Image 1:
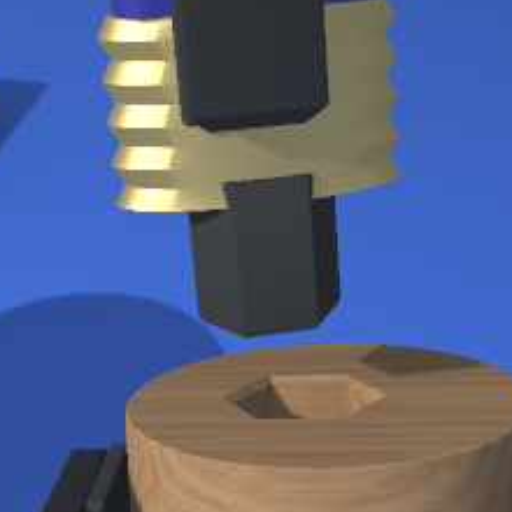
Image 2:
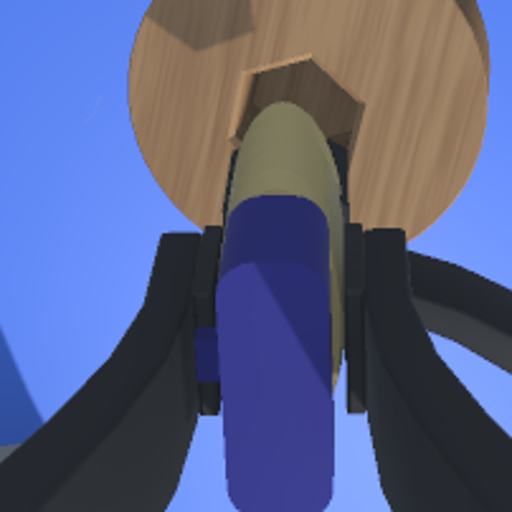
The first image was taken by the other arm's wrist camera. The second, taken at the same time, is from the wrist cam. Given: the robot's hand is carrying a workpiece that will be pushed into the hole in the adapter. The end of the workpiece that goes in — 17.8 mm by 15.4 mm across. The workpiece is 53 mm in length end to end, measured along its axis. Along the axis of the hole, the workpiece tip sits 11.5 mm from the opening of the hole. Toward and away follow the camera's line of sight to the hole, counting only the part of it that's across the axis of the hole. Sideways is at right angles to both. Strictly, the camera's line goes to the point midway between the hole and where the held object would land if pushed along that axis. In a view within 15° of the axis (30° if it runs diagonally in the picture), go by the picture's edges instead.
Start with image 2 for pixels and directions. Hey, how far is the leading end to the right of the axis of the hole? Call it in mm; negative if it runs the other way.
2.5

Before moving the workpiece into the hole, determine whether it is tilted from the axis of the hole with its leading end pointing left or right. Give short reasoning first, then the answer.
Leading end at (291, 177)
50 mm back along its center line: (277, 379)
If it were straight, that would be at (218, 352)
The difference has a component of 64.4 px right
At about 9.77 px/mm, that's 64.4 / 9.77 = 6.6 mm
Its back end leans asin(6.6 / 50) = 8° that way, so its leading end points left
Answer: Left

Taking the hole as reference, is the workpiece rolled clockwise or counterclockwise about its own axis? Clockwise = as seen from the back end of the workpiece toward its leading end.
Counterclockwise

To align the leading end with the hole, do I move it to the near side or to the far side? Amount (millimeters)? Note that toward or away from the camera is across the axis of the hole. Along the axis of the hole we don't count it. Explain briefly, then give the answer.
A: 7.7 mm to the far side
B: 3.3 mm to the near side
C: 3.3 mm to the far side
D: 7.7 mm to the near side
Image 2: leading end at (291, 177), hole at (295, 121)
Image 1: leading end at (270, 312), hole at (304, 395)
Let g be the gap along the axis, d the offset away from image 2's camera, and s the offset to the right in image 2
s ≈ 2.5 mm
In image 2 it looks 7.1 mm out along the axis: 0.35 g + 0.94 d - 0.02 s = 7.1
In image 1 it looks 10.4 mm out along the axis: 0.95 g + 0.07 d - 0.29 s = 10.4
Solving: g = 11.5 mm, d = 3.3 mm
Answer: B

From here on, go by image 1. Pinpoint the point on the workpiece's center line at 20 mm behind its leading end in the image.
(258, 155)

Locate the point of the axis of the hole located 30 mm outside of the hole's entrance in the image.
(297, 160)

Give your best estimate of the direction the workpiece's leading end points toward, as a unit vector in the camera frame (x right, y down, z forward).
[0.05, 0.94, 0.34]

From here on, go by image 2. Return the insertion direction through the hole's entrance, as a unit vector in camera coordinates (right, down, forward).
[0.15, -0.29, 0.94]

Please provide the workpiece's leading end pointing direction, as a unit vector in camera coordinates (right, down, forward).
[0.03, -0.35, 0.94]

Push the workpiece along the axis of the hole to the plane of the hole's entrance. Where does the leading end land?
(303, 149)

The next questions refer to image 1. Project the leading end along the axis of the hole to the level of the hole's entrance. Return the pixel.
(273, 400)

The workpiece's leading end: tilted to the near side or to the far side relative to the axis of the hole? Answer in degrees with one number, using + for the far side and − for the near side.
7
